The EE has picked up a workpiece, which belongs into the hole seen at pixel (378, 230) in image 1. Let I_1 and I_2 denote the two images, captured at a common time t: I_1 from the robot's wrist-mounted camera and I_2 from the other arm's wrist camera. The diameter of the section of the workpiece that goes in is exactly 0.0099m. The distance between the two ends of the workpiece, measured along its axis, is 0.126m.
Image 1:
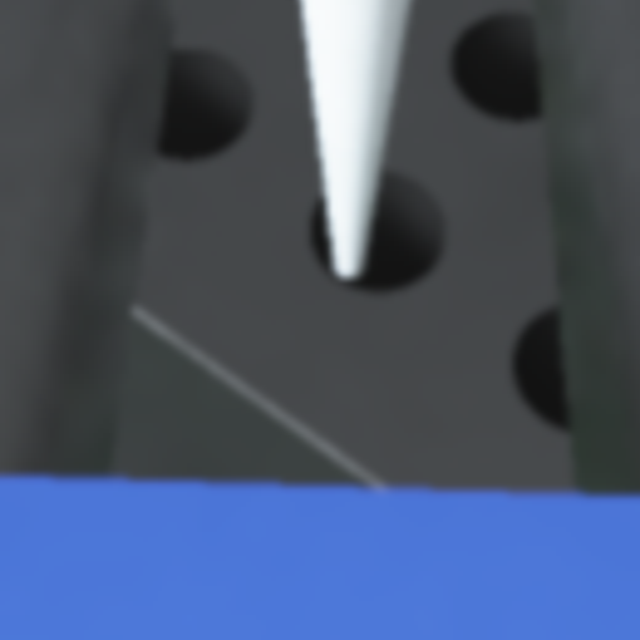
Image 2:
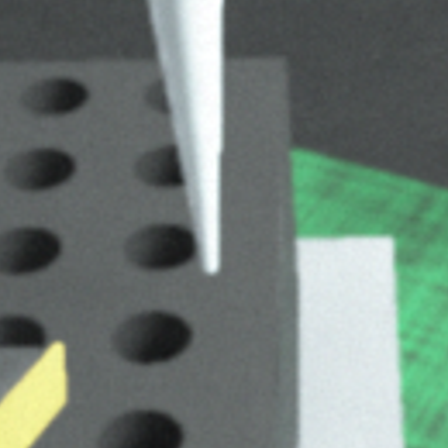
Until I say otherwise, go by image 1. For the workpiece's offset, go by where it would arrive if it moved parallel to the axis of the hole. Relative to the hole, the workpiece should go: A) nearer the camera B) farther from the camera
B
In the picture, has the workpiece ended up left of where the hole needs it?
Yes
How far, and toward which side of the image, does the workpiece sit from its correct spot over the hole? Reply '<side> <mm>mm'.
left 2.3mm
